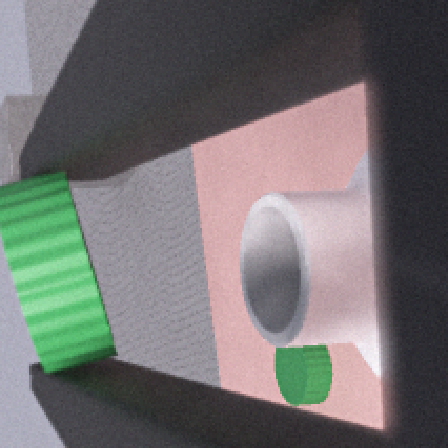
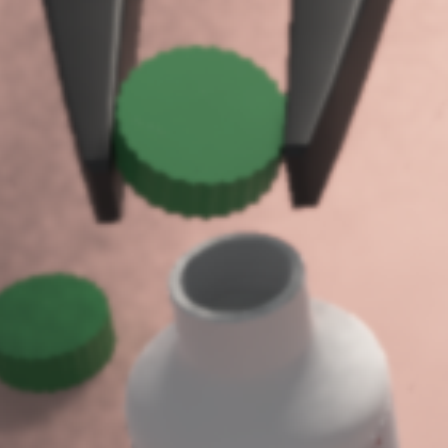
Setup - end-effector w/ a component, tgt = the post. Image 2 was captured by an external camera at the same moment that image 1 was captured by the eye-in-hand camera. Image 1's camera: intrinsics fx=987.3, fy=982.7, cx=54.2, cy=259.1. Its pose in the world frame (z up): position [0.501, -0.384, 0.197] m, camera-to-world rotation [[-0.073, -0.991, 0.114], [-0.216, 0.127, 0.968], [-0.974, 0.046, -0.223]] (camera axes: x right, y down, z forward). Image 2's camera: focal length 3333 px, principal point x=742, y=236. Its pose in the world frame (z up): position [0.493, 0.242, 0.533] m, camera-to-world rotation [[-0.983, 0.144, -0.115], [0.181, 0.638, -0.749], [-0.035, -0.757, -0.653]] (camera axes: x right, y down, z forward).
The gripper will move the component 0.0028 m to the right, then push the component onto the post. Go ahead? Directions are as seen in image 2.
No. Swing the component's back end 11° to the left and 18° away from the viewer, pivoting on its leading end. Then make that move, and push it straight on.

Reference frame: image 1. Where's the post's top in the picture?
x=270, y=269

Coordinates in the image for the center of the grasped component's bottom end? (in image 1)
x=90, y=261

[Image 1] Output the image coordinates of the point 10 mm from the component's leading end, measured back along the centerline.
x=29, y=278

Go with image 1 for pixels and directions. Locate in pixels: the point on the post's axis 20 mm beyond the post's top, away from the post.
x=154, y=275

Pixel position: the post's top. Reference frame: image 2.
x=236, y=274

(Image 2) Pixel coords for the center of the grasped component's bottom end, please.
x=198, y=149

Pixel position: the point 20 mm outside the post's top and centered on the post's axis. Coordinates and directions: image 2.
x=221, y=192

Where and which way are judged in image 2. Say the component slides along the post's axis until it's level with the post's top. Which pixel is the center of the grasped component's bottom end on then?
x=221, y=275

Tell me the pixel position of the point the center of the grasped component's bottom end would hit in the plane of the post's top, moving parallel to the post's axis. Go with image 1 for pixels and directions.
x=269, y=252

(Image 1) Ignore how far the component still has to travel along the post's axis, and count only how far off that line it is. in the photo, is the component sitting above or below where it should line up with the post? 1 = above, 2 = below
1

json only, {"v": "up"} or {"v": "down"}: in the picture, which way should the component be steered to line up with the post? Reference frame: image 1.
{"v": "down"}
